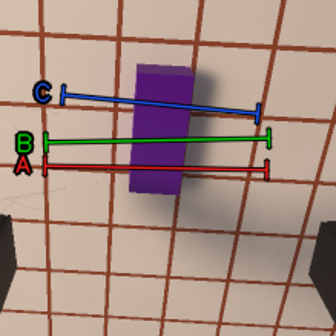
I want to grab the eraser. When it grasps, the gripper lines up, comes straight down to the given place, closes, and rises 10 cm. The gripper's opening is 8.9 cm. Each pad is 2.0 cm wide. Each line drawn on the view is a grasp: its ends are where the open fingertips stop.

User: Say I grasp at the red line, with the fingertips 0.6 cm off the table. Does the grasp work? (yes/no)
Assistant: yes
